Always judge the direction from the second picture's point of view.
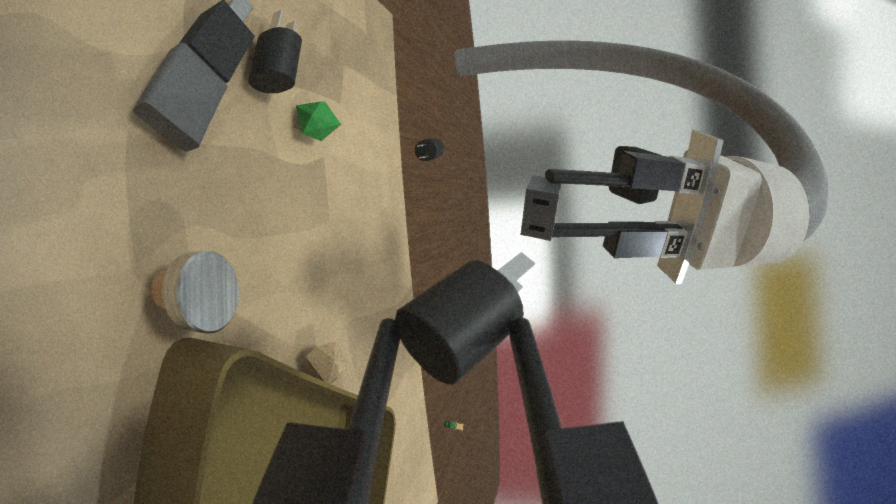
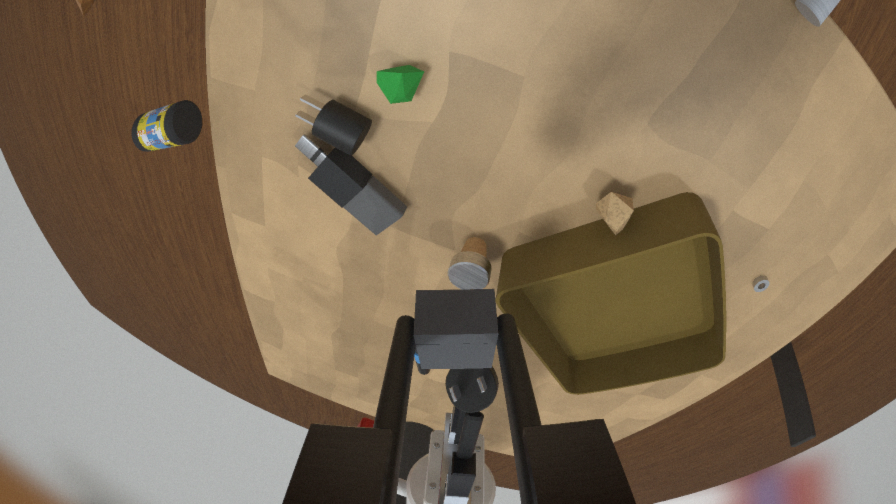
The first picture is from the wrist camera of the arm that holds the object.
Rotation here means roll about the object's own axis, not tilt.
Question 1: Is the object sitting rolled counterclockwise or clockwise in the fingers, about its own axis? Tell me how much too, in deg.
counterclockwise, 15 degrees
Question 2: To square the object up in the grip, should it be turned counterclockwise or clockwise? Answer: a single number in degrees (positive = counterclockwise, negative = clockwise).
-15
